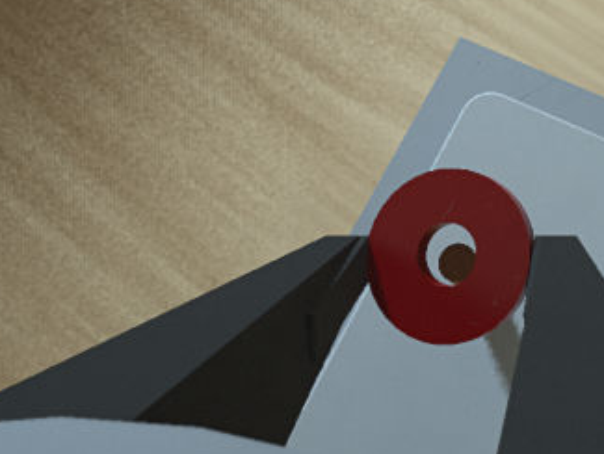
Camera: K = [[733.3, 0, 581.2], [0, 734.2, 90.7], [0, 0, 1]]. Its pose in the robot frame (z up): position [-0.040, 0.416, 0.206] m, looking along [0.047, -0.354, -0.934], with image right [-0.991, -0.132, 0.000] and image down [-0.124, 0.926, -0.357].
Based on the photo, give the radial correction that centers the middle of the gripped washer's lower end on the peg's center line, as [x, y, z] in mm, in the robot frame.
[0.2, 0.8, 0.0]

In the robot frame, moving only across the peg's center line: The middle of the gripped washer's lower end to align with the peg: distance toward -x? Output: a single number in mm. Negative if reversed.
-0.2

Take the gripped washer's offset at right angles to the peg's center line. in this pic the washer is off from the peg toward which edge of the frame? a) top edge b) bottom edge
a

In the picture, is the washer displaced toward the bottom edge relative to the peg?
No

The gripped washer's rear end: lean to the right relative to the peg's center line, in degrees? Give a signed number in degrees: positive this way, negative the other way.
-11

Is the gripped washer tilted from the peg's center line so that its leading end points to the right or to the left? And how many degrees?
right, 11 degrees

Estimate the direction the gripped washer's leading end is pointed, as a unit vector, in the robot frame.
[-0.16, -0.17, -0.97]

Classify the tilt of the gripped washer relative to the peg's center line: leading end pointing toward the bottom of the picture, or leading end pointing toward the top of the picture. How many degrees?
up, 8 degrees
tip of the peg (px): (457,262)
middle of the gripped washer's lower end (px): (455,254)
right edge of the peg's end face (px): (476,262)
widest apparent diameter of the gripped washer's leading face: 172 px
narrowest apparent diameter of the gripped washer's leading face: 158 px
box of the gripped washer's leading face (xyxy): [377, 170, 536, 342]
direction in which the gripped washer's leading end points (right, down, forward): [0.18, 0.21, 0.96]
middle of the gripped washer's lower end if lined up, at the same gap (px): (453,258)
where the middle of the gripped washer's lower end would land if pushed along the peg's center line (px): (459,258)
